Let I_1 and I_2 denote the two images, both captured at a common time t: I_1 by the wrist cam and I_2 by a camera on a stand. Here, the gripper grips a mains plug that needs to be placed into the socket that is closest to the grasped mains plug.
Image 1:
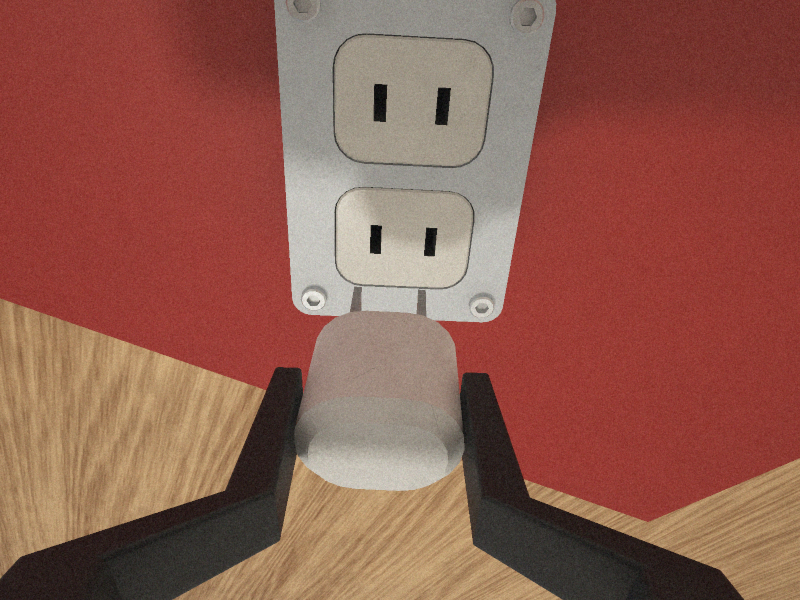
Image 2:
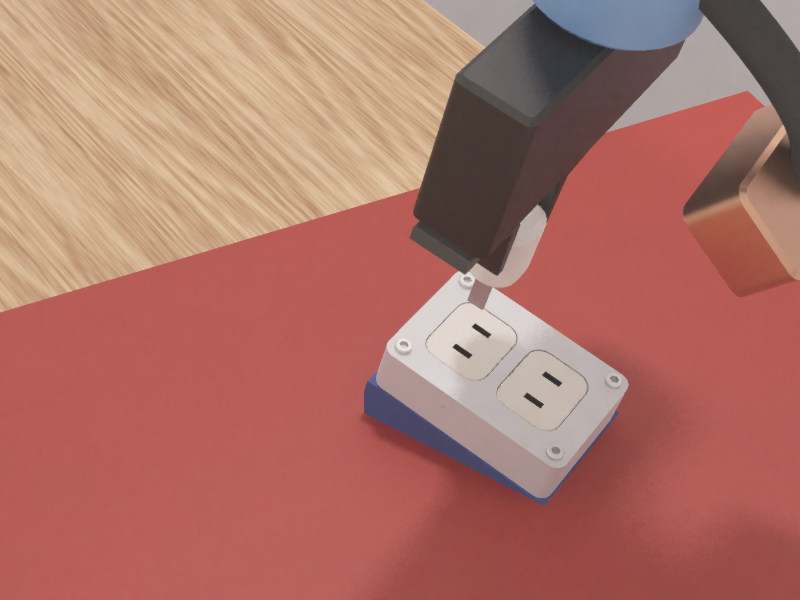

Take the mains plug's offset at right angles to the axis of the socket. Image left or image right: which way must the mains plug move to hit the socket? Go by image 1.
Image right
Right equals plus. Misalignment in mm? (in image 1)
-3 mm
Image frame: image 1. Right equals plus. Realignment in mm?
3 mm
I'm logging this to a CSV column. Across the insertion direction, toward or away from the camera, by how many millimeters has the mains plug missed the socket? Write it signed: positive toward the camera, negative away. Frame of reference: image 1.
-3
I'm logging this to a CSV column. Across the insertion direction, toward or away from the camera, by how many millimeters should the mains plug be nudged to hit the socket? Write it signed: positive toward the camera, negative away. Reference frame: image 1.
3
